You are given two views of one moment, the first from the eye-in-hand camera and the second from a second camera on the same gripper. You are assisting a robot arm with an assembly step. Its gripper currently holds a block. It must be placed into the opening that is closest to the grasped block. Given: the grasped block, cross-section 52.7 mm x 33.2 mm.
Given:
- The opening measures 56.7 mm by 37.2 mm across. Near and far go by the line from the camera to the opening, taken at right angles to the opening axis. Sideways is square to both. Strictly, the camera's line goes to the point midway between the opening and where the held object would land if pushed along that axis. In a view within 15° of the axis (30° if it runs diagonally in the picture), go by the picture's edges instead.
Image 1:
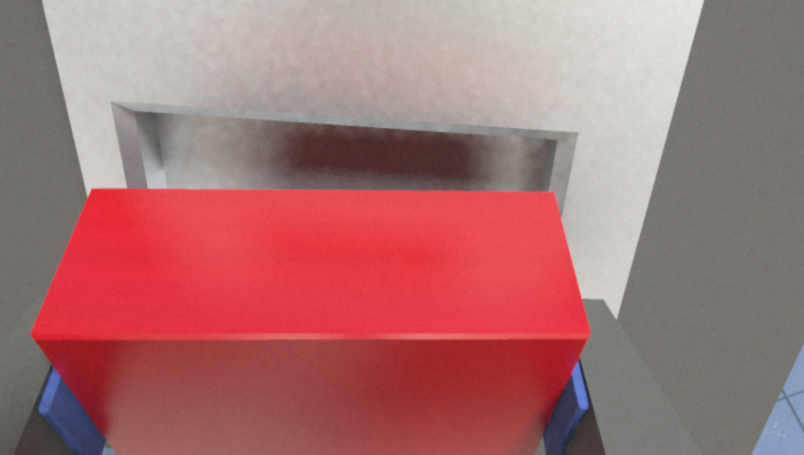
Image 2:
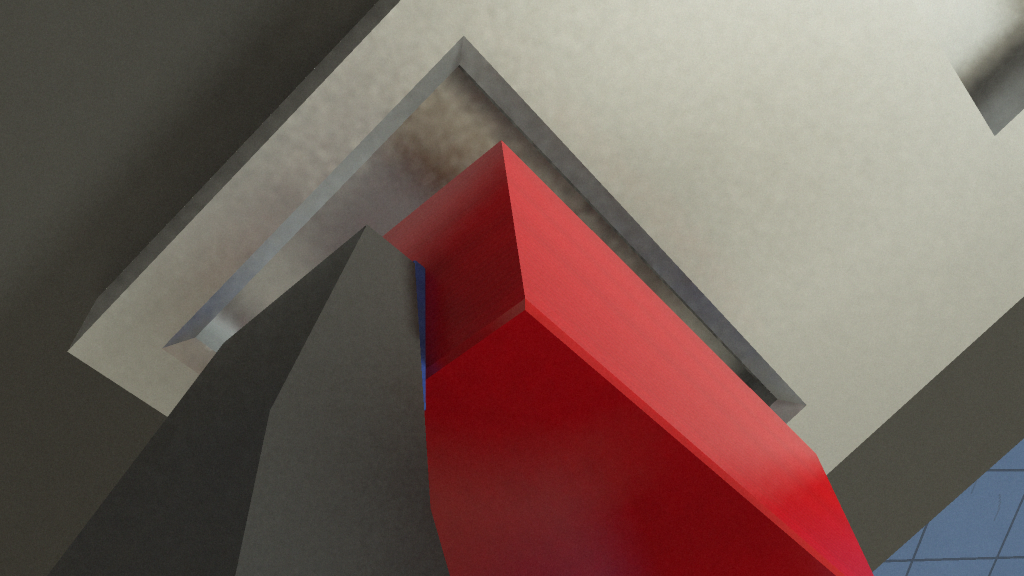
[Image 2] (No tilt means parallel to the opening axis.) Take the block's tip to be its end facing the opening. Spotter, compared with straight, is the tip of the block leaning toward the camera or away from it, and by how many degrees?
Toward the camera, 11°

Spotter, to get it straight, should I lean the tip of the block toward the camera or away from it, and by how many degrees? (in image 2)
Away from the camera, 11°

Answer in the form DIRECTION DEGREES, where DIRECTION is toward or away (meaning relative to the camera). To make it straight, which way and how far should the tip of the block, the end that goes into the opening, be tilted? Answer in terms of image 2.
away 11

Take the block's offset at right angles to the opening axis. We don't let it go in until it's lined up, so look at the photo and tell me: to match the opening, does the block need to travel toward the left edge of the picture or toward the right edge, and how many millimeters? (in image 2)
Toward the left edge, 1 mm

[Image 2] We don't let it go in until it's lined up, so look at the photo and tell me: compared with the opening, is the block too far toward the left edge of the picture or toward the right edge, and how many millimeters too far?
Toward the right edge, 1 mm

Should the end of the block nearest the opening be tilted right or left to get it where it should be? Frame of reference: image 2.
left
